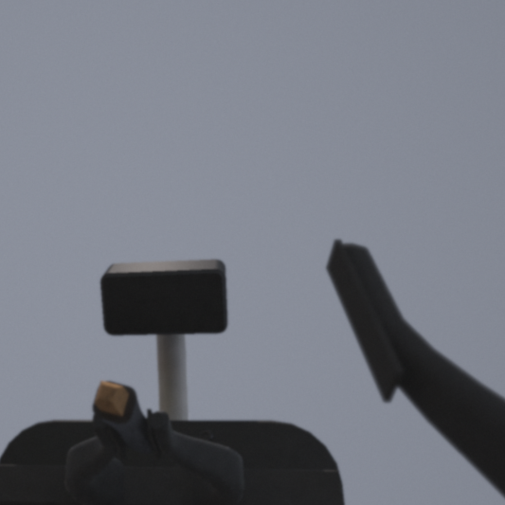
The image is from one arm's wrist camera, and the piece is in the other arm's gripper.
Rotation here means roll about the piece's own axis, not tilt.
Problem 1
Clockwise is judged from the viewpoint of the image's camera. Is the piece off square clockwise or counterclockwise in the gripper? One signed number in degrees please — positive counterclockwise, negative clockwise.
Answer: -15.7
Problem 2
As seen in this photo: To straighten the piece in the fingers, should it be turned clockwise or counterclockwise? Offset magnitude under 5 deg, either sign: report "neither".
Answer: Counterclockwise
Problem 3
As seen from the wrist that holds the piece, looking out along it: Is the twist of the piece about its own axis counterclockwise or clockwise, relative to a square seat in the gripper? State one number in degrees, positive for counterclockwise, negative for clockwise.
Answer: +15.7
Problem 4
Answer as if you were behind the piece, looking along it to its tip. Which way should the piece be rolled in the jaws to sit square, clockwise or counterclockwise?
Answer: Clockwise
